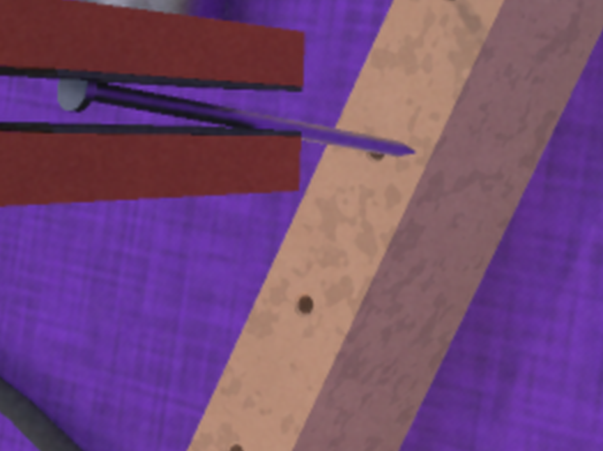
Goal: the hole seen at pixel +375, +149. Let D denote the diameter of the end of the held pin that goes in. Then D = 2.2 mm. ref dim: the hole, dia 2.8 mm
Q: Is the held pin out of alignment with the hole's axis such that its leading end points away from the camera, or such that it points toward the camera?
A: toward
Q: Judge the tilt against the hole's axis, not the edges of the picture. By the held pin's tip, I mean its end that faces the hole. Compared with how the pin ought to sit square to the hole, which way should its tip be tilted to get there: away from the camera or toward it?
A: Away from the camera
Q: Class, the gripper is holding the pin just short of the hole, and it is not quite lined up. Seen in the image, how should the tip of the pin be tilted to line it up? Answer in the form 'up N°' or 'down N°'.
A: up 4.7°
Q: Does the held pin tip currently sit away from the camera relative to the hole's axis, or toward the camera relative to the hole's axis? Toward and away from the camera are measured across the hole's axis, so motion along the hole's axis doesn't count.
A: toward
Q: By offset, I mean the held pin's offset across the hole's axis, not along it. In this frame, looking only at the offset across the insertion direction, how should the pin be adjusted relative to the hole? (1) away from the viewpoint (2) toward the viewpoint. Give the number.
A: 1
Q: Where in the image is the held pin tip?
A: (415, 152)
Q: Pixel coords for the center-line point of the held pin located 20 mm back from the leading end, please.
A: (298, 130)
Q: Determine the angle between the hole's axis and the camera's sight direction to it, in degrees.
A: 38.9 degrees
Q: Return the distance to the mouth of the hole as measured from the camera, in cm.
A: 18.4 cm
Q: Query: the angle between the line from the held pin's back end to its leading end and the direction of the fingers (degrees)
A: 12.8 degrees
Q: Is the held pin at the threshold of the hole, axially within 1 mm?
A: no
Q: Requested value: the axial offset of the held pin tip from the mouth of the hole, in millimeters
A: 5.4 mm
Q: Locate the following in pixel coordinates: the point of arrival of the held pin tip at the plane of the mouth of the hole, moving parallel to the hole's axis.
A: (439, 154)
